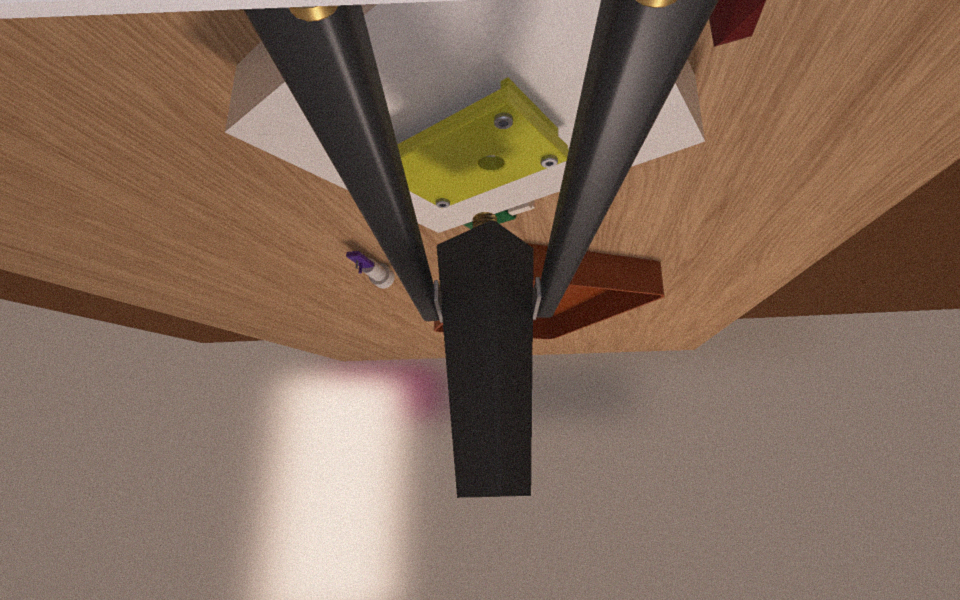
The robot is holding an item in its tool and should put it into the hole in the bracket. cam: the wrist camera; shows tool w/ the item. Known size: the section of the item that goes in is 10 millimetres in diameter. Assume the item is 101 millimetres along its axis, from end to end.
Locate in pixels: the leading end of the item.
[484, 218]
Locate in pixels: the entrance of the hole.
[491, 164]
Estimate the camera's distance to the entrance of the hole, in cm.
18.5 cm
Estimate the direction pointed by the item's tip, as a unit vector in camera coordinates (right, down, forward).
[-0.03, -0.92, 0.40]
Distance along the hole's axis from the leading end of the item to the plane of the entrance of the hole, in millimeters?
19 mm
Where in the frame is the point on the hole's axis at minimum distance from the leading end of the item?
[491, 208]
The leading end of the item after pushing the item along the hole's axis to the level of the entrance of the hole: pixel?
[484, 176]
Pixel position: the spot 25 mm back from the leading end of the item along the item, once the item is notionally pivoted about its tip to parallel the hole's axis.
[484, 278]
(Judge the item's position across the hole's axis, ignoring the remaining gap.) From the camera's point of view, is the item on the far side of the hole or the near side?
The far side
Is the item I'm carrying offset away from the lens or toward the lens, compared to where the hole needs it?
It's offset away from the lens.
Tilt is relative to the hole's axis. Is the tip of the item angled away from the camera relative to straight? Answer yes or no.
yes
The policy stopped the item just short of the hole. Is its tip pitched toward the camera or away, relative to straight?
Its tip is pitched away from the camera.
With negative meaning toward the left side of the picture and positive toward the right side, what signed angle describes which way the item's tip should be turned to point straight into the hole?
+2°
